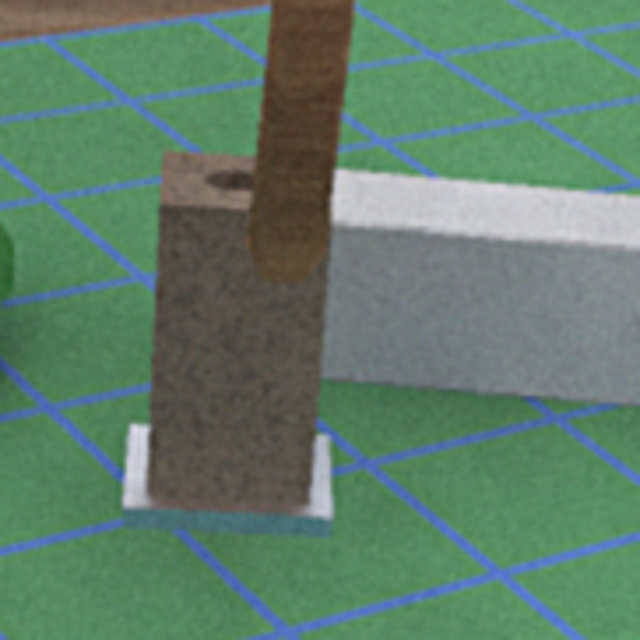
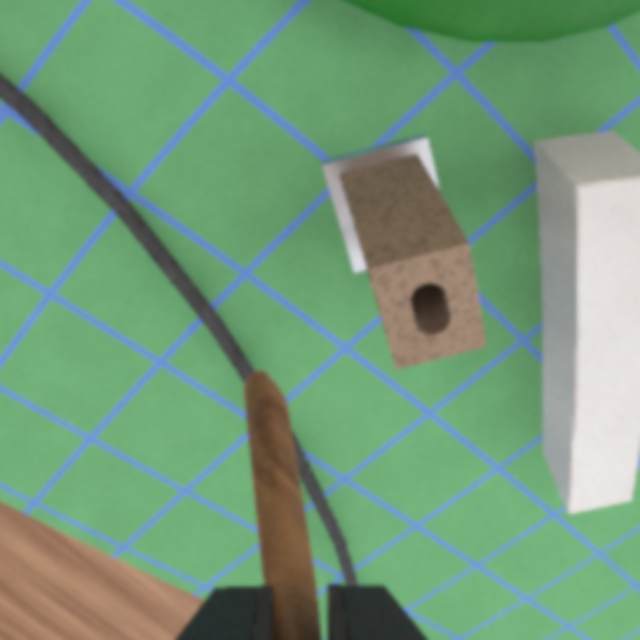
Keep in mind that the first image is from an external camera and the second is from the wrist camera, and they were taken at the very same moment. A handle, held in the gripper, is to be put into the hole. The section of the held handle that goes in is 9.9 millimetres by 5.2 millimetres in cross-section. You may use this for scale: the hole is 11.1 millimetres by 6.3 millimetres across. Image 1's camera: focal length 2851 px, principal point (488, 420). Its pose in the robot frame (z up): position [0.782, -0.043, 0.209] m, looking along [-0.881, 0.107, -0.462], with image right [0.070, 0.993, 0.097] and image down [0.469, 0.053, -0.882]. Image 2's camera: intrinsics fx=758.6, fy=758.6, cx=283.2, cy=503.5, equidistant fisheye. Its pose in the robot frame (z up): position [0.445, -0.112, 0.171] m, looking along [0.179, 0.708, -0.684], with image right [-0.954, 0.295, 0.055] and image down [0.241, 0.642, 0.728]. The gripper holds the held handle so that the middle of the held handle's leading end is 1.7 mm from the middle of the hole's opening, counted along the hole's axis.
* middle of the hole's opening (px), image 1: (246, 181)
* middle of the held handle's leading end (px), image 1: (283, 277)
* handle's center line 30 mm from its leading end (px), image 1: (309, 40)
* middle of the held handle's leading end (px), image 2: (263, 381)
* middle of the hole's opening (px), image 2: (430, 309)
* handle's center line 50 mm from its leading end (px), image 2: (294, 613)
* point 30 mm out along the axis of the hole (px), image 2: (472, 419)
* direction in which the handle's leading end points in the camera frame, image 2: [-0.10, -0.74, 0.66]
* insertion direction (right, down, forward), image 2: [-0.06, -0.73, 0.68]
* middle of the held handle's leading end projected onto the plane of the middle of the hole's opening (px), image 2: (263, 375)
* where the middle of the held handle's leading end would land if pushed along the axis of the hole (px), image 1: (282, 289)
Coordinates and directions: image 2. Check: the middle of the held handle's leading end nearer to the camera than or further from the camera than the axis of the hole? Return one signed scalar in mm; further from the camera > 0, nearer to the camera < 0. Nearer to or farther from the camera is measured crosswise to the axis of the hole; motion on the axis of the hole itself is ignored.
7.1
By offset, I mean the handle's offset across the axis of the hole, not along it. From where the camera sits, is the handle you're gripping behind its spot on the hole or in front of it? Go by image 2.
Behind
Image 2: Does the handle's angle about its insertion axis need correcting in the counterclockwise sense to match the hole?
No.
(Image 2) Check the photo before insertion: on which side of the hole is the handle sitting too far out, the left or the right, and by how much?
The left, 31.9 mm
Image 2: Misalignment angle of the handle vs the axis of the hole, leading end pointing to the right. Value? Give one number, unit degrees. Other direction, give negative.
-2
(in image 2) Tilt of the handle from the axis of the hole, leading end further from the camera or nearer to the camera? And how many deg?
nearer, 2°
